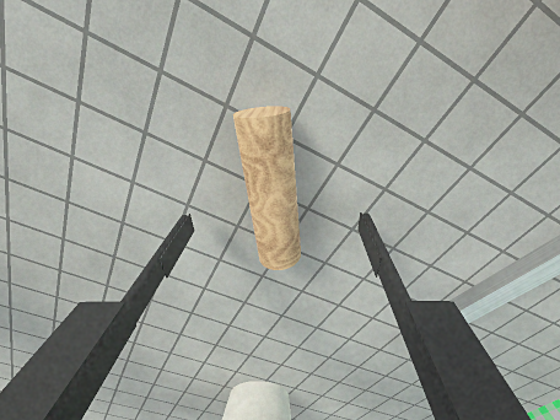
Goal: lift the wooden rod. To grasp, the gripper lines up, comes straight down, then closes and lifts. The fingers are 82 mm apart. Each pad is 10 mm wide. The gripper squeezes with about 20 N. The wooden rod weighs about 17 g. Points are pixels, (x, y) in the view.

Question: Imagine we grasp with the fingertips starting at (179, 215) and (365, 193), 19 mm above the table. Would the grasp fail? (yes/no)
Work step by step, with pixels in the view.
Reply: Way in: clear.
The fingers overlap it by 3 mm from their tips.
They meet a corner or a slope.
That's too steep for friction to hold.
Answer: yes
